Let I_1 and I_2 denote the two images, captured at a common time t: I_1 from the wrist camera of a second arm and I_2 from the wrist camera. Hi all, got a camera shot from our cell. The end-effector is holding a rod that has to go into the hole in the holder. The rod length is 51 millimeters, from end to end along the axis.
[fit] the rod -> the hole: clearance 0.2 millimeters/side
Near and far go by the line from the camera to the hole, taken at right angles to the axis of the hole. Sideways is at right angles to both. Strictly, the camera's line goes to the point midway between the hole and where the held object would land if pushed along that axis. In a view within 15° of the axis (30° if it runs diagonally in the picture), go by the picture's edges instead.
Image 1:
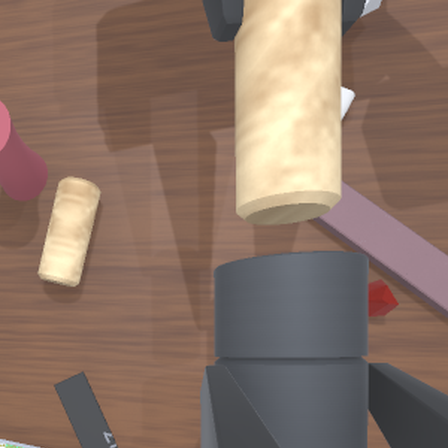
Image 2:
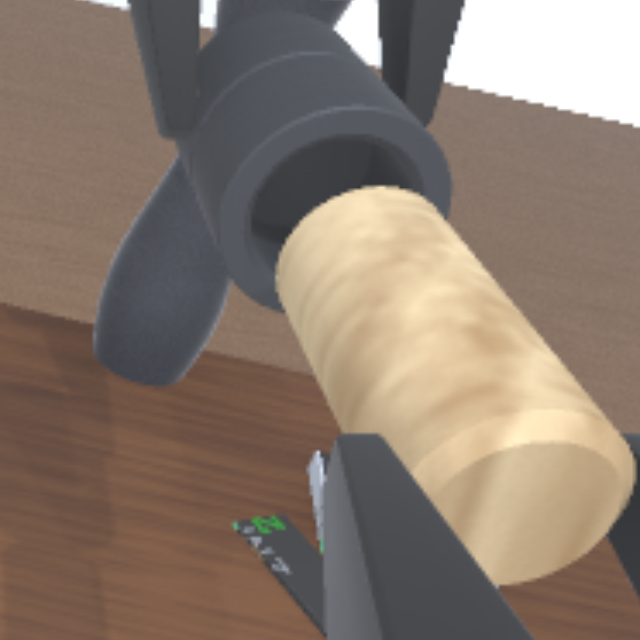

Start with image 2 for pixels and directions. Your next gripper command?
It's lined up and straight, so guide it straight in.
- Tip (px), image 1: (286, 214)
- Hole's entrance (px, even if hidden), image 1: (286, 264)
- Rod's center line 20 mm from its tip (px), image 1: (285, 127)
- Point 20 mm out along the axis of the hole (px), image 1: (286, 177)
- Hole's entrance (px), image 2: (333, 218)
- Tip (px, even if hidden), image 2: (357, 257)
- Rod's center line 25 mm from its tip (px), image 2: (423, 363)
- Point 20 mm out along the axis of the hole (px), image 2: (377, 290)
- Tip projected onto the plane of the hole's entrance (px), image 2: (333, 218)
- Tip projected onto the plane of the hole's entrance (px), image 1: (286, 264)
